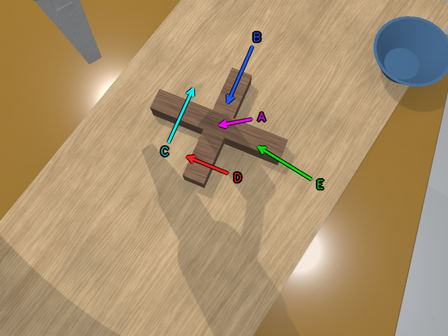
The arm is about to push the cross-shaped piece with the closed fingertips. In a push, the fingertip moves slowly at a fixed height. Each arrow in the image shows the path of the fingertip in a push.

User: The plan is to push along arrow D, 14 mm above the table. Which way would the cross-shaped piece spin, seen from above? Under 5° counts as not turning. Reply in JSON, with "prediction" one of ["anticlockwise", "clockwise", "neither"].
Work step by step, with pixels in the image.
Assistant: The push goes from (227, 173) to (187, 156).
In the image, it goes mostly left.
The center of mass is at (218, 127).
The push's line passes below the center of mass.
Pushing left, below the center of mass, turns it clockwise.
Answer: {"prediction": "clockwise"}
